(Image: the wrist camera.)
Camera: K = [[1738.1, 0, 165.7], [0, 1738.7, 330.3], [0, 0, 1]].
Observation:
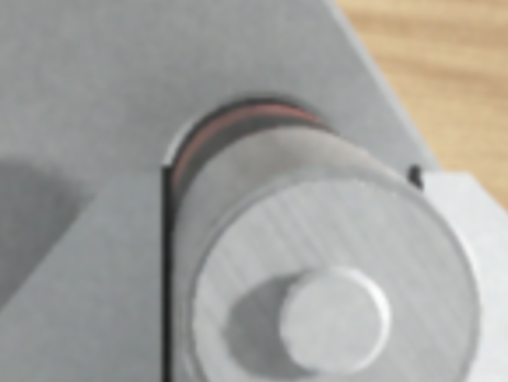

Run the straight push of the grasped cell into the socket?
Yes. It's lined up and straight, so slide it straight in.
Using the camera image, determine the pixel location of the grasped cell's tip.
(265, 201)
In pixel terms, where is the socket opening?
(259, 191)
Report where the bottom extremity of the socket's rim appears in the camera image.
(258, 283)
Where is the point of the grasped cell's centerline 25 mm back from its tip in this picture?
(291, 246)
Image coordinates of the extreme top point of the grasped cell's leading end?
(266, 104)
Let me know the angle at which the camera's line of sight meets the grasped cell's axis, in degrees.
7
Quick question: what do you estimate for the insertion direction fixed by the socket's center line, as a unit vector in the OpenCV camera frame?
[0.00, -0.18, 0.98]
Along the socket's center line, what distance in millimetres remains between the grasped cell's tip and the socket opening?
Can't tell exactly from nearly end-on: probably 7 to 22 mm. A look from the side would settle it.
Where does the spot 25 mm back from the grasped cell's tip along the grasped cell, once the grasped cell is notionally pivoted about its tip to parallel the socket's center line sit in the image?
(289, 246)
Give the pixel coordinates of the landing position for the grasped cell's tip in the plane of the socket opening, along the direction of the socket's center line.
(259, 188)
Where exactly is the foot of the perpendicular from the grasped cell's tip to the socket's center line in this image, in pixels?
(265, 204)
